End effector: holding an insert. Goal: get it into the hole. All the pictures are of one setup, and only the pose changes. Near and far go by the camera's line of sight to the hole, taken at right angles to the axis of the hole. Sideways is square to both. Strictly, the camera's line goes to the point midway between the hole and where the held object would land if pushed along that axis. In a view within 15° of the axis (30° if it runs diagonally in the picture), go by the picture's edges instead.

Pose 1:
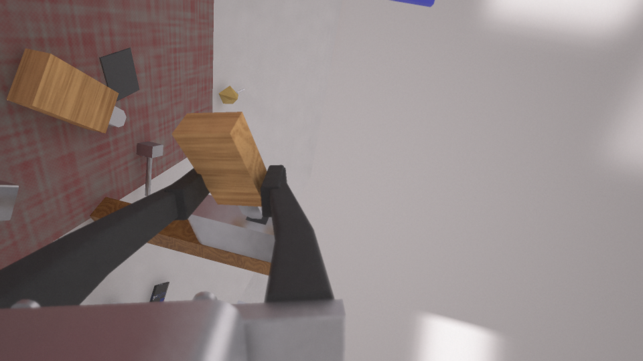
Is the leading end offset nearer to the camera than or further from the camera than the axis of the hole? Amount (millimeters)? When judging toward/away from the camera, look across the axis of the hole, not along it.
0 mm
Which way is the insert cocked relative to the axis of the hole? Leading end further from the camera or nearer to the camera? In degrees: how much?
7° nearer
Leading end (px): [257, 216]
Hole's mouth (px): [257, 218]
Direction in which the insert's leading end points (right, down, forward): [0.17, 0.67, 0.73]

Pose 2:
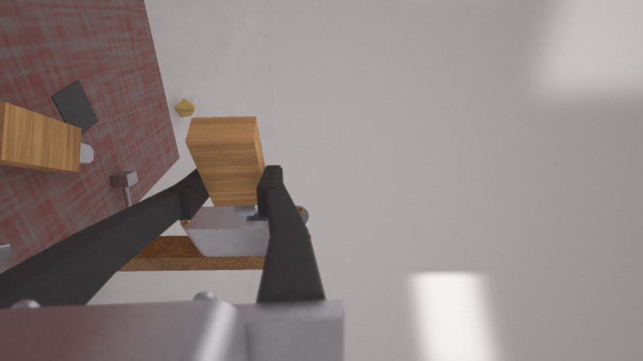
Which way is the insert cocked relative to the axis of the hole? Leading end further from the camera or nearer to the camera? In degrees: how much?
1° further
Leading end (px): [247, 213]
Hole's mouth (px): [257, 216]
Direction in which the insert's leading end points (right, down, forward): [-0.02, 0.60, 0.80]

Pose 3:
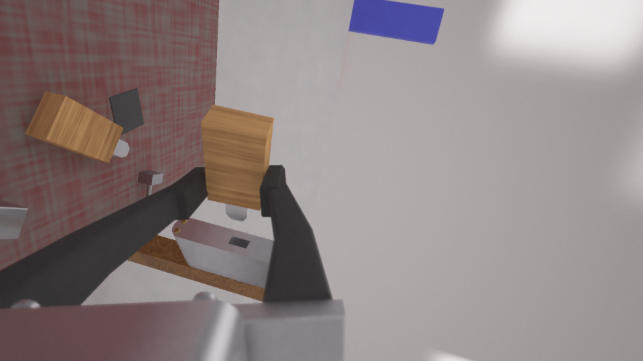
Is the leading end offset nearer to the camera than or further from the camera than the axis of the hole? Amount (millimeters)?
2 mm nearer
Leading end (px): [237, 218]
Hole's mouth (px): [239, 242]
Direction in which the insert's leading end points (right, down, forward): [-0.18, 0.70, 0.69]

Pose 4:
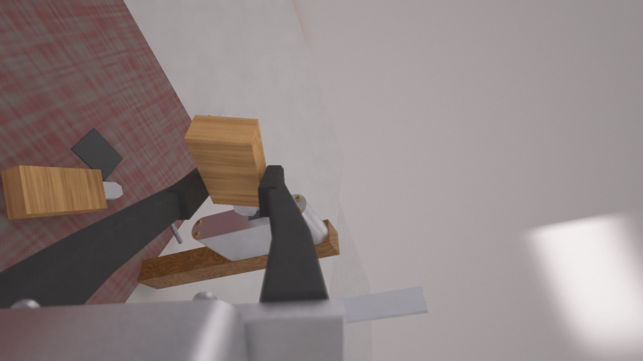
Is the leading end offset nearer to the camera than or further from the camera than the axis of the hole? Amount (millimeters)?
4 mm further
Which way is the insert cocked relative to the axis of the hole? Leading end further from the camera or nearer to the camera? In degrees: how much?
14° further
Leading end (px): [247, 213]
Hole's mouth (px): [257, 214]
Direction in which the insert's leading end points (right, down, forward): [-0.02, 0.60, 0.80]
